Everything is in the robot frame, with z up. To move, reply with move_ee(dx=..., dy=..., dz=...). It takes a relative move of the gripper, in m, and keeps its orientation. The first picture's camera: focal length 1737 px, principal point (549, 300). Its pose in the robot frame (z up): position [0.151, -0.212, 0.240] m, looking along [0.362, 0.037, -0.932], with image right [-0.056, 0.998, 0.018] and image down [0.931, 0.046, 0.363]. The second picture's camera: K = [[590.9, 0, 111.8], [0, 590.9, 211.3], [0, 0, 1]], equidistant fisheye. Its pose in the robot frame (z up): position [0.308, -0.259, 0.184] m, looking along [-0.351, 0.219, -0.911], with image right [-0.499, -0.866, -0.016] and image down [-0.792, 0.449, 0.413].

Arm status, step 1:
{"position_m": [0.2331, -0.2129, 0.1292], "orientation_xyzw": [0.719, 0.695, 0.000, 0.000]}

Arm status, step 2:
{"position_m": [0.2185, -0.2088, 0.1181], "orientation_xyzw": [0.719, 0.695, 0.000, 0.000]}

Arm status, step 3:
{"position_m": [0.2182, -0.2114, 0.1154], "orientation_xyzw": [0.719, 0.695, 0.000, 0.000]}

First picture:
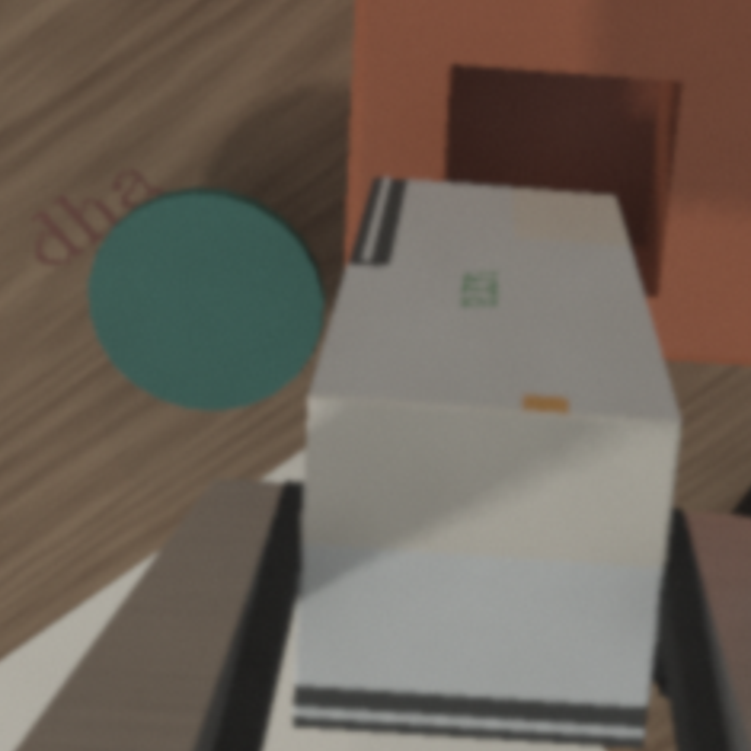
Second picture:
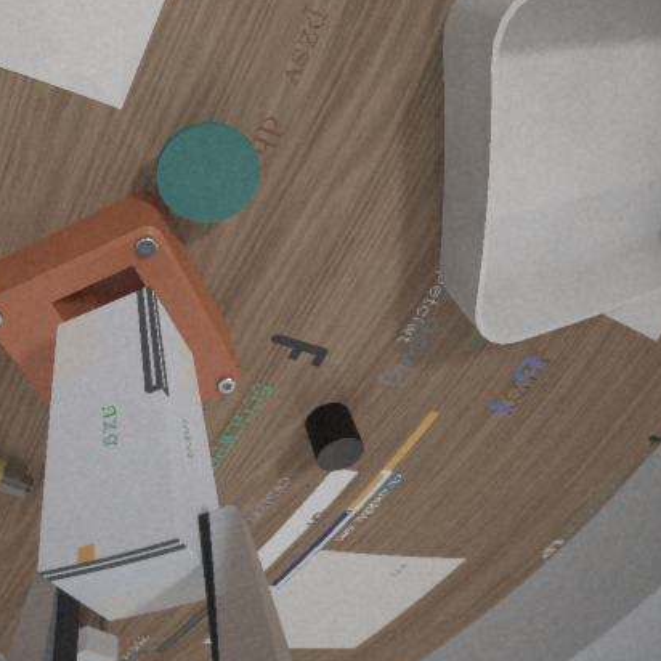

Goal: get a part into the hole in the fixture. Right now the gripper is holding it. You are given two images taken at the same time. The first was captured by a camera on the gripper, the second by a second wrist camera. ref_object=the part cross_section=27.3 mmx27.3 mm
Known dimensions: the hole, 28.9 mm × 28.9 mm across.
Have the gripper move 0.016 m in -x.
move_ee(dx=-0.0160, dy=0.0000, dz=0.0000)
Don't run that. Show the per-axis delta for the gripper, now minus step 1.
[-0.0149, 0.0015, -0.0138]
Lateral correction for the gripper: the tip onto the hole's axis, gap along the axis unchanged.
move_ee(dx=-0.0068, dy=0.0084, dz=0.0000)
